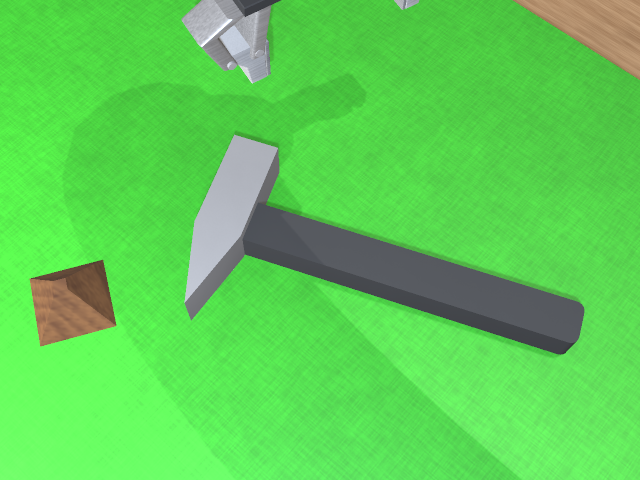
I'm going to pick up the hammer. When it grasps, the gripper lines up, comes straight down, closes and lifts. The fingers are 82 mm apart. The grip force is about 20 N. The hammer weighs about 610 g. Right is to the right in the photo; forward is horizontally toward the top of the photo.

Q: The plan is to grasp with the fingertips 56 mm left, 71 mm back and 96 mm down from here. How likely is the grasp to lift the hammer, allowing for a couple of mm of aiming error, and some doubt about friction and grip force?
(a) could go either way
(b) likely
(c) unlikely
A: a
